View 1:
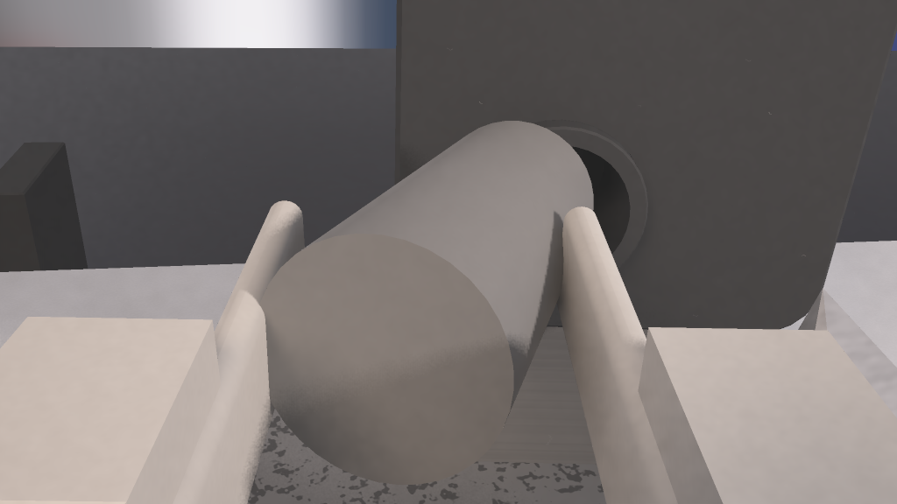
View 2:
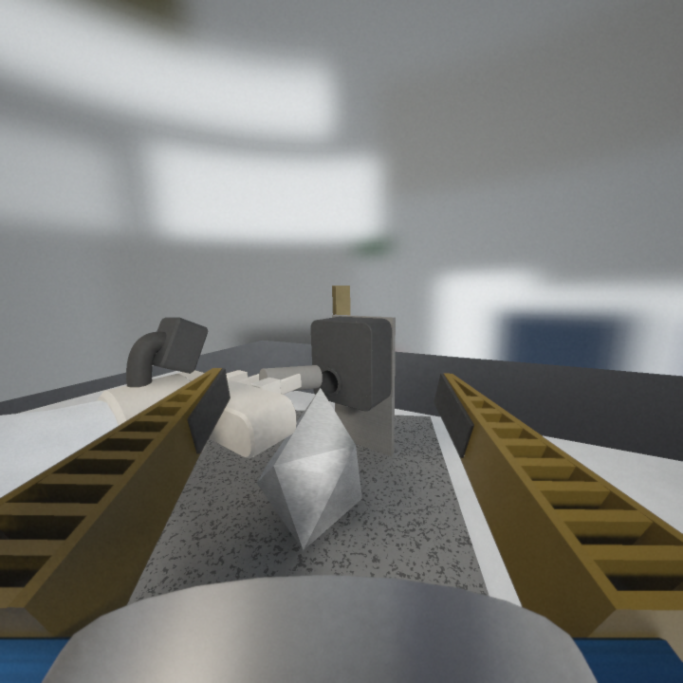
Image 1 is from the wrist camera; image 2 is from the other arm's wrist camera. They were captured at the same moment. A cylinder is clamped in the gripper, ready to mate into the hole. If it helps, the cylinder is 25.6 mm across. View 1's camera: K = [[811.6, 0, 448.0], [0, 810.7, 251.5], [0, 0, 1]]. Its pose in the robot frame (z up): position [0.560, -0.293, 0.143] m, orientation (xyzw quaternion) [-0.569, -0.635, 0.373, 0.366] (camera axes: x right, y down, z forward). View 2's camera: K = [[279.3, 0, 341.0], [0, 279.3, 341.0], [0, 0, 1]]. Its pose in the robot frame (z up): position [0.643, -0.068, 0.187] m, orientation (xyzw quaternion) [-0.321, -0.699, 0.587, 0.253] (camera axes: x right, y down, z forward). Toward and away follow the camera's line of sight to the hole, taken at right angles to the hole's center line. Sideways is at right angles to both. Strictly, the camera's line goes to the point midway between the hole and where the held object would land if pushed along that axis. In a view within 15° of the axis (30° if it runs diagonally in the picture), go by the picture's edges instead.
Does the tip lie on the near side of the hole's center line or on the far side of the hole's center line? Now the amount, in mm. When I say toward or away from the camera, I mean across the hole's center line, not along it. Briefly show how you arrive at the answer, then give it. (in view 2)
View 2: tip at x=316, y=376, hole at x=328, y=381
View 1: tip at x=513, y=199, hole at x=555, y=216
Let g be the gap along the axis, d the offset away from view 2's camera, and s the offset downward in view 2
s ≈ -10.8 mm
In view 2 it looks 10.8 mm out along the axis: 0.68 g + 0.73 d + 0.02 s = 10.8
In view 1 it looks -5.7 mm across the axis (right is positive): -1.0 d + 0.1 s = -5.7
Solving: g = 11.2 mm, d = 4.6 mm
Final answer: far side, 4.6 mm
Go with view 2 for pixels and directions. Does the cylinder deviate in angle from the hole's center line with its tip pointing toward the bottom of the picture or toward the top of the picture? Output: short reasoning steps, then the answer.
Tip at x=316, y=376
30 mm back along its center line: x=291, y=378
If it were straight, that would be at x=296, y=384
The difference has a component of 7.0 px toward the top of the picture
At about 0.96 px/mm, that's 7.0 / 0.96 = 7.3 mm
Its tail end leans asin(7.3 / 30) = 14° that way, so its tip points toward the bottom of the picture
Final answer: down
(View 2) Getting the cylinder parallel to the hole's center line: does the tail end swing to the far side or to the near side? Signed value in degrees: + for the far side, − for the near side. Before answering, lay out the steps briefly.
Tip at x=316, y=376
30 mm back along its center line: x=291, y=378
If it were straight, that would be at x=296, y=384
The difference has a component of 3.9 px to the far side
At about 0.64 px/mm, that's 3.9 / 0.64 = 6.1 mm
Its tail end leans asin(6.1 / 30) = 12° that way, so its tip points to the near side
Final answer: -12
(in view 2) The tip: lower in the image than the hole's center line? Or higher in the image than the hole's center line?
higher
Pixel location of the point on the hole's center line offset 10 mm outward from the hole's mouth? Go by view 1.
x=563, y=240
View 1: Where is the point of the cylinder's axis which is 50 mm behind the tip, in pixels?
x=415, y=319
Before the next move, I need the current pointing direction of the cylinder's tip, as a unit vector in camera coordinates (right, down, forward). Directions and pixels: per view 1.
[0.28, -0.31, 0.91]
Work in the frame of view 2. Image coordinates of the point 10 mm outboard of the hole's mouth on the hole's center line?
x=323, y=384
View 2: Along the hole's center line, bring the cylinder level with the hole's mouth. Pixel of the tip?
x=322, y=374
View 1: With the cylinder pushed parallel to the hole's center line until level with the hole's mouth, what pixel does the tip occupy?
x=508, y=174
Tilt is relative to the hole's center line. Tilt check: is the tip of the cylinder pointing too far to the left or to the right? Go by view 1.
right
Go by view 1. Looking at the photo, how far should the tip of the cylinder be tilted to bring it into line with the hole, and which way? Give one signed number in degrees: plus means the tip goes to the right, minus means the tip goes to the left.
-14°
